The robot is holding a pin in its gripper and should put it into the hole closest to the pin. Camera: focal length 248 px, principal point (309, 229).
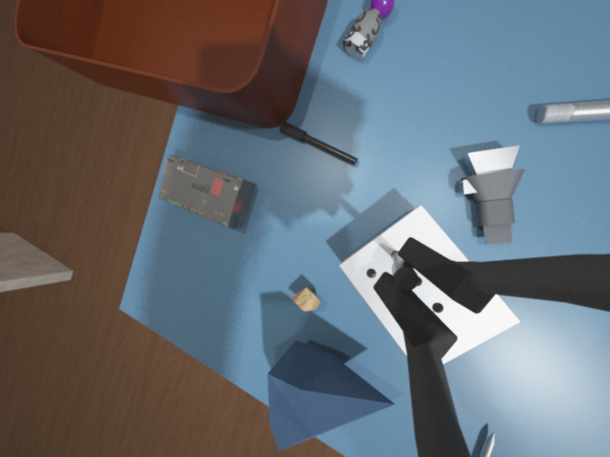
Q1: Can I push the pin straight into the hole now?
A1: Yes. It's lined up and straight, so push it straight in.
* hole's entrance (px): (396, 255)
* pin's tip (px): (396, 256)
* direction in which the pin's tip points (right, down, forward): [0.28, -0.02, 0.96]
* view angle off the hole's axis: 7°

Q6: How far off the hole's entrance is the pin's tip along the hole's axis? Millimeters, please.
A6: Unclear when looking along the axis: about 0 to 16 mm. A side view would settle it.
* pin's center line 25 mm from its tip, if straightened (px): (398, 262)
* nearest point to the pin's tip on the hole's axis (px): (396, 256)
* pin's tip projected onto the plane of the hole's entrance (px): (396, 255)
